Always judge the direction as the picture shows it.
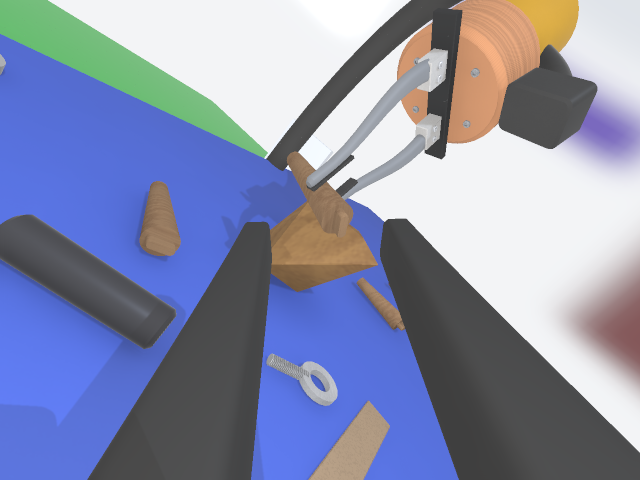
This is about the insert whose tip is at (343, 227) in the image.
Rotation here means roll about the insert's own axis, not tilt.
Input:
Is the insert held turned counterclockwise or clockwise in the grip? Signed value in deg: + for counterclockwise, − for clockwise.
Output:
-18
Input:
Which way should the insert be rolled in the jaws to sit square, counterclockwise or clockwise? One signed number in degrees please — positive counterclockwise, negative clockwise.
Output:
18
